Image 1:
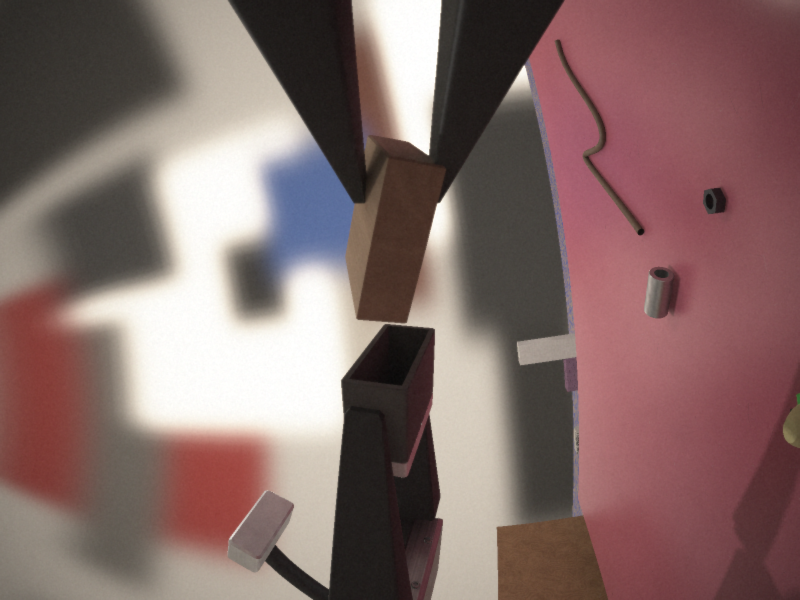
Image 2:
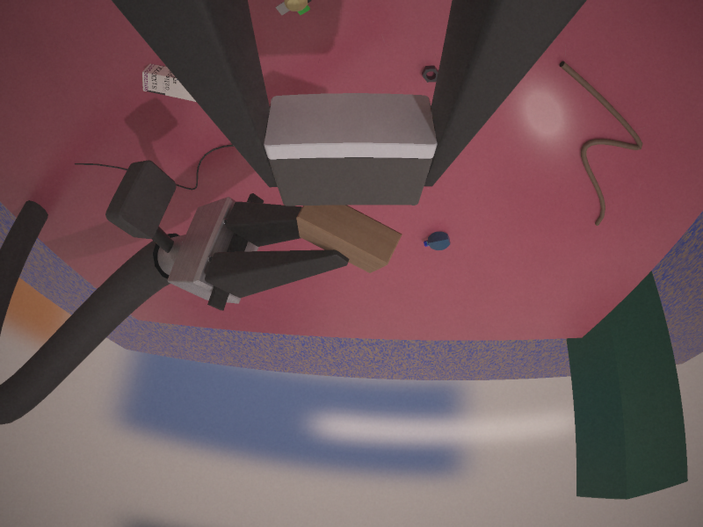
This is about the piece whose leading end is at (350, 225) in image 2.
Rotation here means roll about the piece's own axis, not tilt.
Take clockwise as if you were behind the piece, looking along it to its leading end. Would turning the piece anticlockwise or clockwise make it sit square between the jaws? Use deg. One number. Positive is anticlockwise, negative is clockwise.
-11

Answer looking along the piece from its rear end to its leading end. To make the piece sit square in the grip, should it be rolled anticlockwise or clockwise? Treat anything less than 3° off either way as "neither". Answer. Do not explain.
clockwise
